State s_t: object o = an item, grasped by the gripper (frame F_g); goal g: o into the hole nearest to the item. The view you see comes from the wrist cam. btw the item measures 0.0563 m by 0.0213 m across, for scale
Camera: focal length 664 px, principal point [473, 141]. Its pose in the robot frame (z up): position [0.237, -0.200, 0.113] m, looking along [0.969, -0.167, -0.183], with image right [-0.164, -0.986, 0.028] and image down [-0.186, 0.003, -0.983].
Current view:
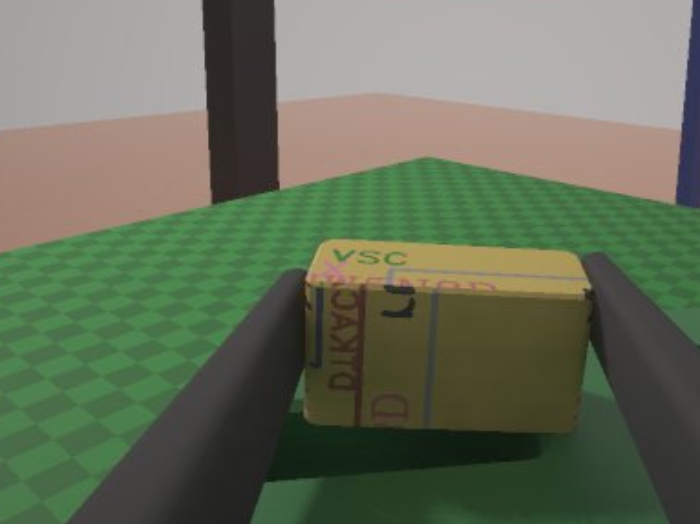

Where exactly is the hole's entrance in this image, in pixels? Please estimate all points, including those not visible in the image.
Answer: [397, 428]

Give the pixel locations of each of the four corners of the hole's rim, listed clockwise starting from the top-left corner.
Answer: [260, 406], [520, 389], [546, 451], [241, 477]

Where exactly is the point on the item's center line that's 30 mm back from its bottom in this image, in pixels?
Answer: [451, 272]

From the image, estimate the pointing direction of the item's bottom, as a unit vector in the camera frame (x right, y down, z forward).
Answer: [-0.08, 0.96, 0.26]

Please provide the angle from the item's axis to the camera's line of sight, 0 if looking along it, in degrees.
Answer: 54°

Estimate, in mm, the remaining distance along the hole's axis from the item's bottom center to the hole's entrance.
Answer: 2.1 mm

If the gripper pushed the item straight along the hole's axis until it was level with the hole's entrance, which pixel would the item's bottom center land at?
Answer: [441, 407]

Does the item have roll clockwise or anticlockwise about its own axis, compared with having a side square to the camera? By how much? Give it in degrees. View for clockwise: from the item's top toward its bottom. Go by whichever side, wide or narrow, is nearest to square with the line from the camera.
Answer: anticlockwise, 3°

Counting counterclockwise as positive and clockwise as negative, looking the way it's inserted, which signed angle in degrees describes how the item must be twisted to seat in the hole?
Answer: 6°

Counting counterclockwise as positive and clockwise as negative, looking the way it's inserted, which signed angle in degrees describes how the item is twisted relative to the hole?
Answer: -6°

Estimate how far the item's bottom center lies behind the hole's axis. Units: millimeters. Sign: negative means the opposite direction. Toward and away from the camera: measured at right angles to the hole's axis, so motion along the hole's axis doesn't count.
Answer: 7.0

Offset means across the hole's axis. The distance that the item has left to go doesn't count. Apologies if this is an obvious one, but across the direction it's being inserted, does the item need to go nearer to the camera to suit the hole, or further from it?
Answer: nearer

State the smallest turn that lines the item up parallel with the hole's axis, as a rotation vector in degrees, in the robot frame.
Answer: [-2, 5, 0]

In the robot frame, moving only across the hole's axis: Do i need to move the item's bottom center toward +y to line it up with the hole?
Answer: yes

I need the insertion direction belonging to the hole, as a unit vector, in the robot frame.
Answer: [0.00, 0.00, -1.00]

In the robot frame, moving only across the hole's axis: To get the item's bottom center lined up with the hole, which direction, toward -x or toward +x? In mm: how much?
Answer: -x, 6.0 mm

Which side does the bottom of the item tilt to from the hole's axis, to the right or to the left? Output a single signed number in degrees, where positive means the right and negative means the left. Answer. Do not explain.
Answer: -3

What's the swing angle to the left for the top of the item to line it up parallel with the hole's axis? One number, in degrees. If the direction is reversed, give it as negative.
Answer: 3

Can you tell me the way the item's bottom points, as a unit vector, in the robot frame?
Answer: [0.09, 0.04, -1.00]

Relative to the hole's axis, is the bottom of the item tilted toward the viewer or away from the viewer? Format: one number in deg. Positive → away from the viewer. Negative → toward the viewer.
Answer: 5

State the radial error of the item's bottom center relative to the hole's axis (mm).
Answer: 11.7 mm
